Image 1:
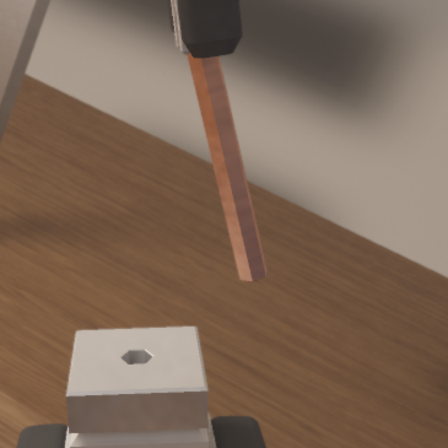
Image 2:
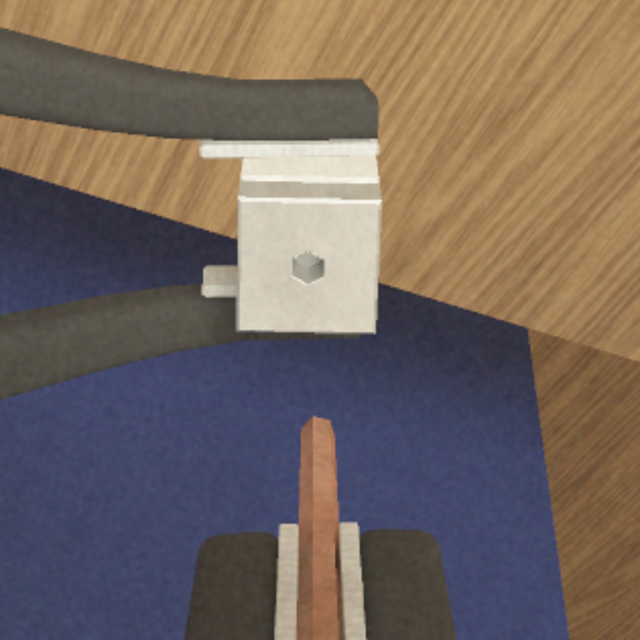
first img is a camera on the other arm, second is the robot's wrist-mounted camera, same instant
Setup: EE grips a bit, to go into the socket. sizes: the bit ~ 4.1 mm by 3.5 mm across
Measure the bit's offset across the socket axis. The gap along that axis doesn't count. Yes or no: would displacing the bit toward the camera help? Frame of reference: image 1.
Yes
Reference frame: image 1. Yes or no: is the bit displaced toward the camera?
No
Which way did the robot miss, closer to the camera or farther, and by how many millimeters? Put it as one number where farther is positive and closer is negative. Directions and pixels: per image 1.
+2.8 mm
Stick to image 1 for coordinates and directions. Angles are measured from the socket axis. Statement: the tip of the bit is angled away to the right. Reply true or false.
true
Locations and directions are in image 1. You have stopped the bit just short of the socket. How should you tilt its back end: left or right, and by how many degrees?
Right, 12°
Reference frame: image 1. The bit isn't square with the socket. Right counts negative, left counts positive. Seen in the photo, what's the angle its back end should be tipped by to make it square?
-12°
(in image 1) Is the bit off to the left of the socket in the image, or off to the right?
It's off to the right.
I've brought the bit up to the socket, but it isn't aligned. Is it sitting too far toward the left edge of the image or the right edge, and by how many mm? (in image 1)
The right edge, 16.2 mm
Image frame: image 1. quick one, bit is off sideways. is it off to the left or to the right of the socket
to the right
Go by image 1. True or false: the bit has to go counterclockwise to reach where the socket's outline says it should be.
False.
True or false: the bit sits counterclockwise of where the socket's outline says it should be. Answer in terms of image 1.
True.
